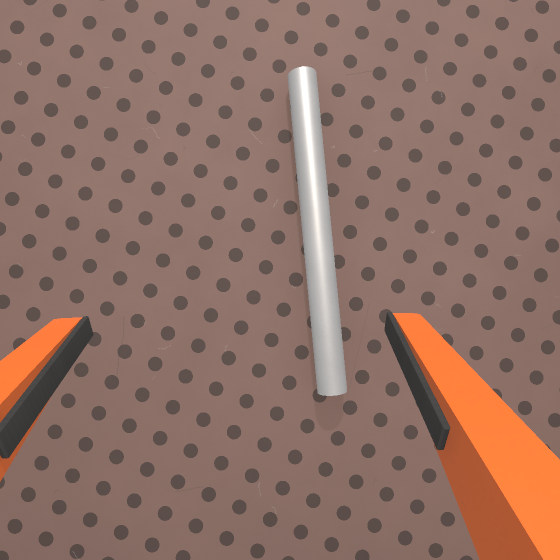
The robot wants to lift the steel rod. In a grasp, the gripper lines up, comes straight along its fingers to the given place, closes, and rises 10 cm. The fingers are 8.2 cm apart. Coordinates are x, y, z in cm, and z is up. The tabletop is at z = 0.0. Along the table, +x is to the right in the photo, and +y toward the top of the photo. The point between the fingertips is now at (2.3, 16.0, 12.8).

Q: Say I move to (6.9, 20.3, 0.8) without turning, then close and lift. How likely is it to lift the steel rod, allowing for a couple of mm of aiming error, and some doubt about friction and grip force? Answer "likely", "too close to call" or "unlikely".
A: likely

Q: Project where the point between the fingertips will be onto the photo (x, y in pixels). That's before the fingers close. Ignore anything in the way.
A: (336, 234)

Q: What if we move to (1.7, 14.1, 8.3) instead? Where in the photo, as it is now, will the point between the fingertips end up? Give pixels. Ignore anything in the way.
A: (235, 363)

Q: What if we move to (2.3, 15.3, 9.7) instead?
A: (247, 335)
